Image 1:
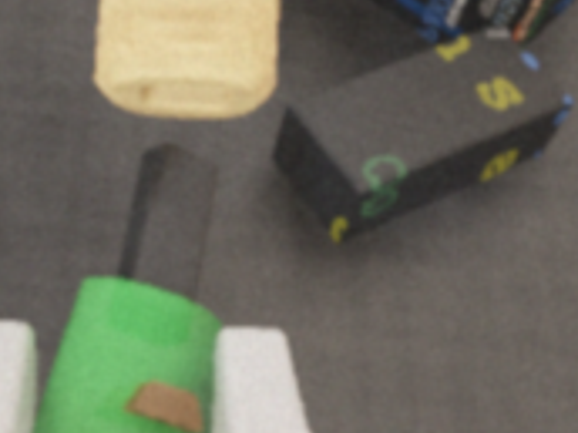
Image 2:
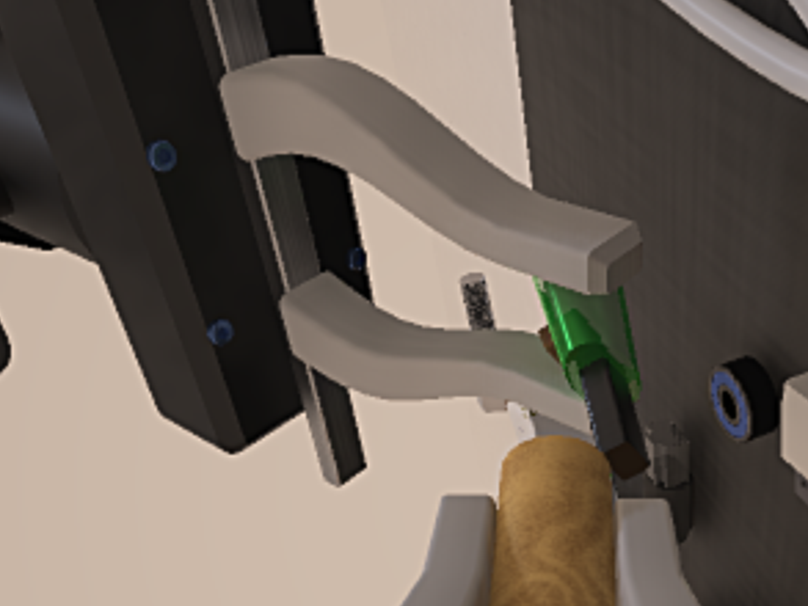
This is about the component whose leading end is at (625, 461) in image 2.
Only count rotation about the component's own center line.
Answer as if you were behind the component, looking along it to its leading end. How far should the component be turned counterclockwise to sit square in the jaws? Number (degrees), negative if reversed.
32
